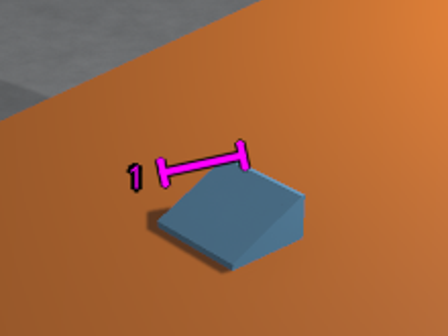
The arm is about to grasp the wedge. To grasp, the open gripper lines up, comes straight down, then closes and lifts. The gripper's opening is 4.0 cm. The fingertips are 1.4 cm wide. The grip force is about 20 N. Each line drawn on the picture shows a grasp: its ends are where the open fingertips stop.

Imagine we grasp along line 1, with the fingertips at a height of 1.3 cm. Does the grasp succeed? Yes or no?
No
